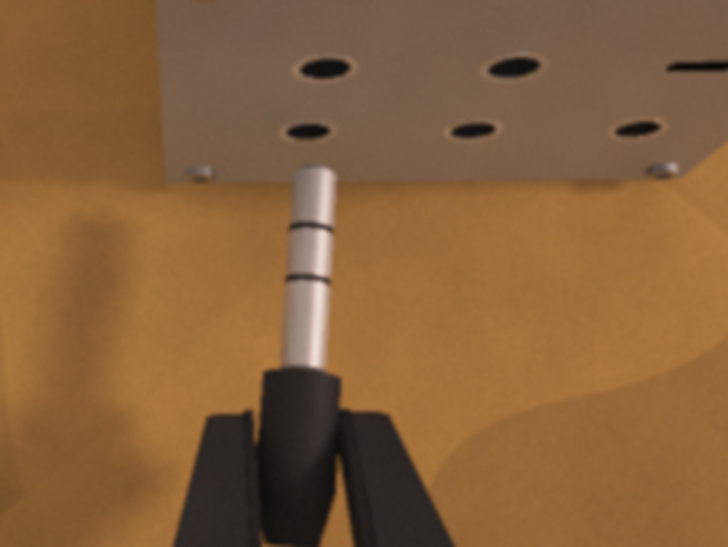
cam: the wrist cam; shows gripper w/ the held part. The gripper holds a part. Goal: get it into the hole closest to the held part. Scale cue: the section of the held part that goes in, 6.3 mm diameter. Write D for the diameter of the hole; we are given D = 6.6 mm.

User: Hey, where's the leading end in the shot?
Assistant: (314,169)
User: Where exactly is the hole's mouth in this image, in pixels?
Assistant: (308,131)
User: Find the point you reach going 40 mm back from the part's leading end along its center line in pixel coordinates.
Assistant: (297,452)
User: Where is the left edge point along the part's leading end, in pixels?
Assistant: (299,168)
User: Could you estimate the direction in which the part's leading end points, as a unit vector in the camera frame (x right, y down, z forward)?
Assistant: [0.10, -0.91, 0.39]
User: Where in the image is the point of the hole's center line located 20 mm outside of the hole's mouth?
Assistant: (315,264)
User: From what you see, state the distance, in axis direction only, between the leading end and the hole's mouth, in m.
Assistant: 0.0056 m
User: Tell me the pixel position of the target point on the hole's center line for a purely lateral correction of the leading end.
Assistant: (309,167)
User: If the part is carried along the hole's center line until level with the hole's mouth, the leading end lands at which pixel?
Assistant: (312,134)
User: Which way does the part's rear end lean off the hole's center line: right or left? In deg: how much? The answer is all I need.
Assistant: Left, 6°
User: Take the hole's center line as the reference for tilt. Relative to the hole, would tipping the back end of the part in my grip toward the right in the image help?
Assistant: Yes
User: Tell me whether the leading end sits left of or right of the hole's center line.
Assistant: Right
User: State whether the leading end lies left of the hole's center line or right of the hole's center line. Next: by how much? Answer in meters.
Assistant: Right, 0.0007 m
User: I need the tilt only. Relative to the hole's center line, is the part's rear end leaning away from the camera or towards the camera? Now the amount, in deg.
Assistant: Towards, 2°
